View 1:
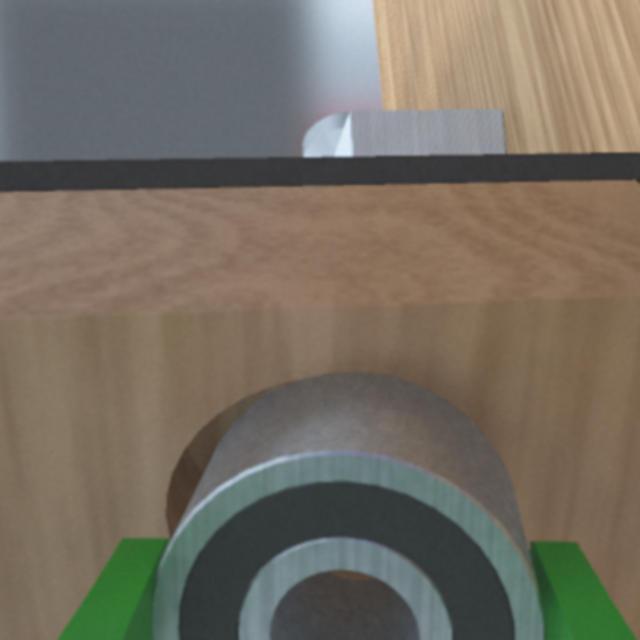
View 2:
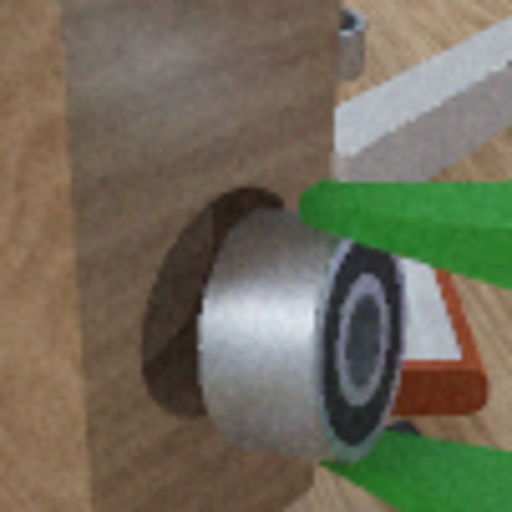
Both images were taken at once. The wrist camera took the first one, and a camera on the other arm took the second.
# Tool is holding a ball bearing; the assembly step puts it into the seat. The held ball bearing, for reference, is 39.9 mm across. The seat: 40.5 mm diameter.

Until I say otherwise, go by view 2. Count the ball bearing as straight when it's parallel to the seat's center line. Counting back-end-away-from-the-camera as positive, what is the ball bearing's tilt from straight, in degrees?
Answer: 3 degrees
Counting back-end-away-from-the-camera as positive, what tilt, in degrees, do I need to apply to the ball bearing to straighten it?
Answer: -3 degrees
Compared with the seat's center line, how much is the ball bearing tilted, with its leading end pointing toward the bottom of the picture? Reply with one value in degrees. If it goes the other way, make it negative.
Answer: +16
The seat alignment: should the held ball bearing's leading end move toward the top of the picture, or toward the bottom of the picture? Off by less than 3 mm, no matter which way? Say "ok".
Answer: ok
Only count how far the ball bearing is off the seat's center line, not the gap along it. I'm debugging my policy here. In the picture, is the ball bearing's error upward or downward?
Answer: Downward
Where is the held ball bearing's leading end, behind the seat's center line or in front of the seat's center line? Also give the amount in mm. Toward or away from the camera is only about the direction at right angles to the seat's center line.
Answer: 4.1 mm behind
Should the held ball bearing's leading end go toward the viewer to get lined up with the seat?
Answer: yes
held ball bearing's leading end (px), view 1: (357, 524)
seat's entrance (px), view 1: (322, 505)
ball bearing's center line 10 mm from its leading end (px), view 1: (351, 578)
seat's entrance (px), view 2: (224, 304)
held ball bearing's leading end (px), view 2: (258, 330)
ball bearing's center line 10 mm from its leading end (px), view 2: (313, 335)
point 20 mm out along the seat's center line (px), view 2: (322, 346)
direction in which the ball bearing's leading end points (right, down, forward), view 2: [-0.92, -0.09, 0.38]
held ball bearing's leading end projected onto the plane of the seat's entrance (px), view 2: (232, 319)
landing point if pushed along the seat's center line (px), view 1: (352, 490)
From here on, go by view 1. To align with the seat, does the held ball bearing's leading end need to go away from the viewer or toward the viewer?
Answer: away
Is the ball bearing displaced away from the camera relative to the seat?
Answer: No
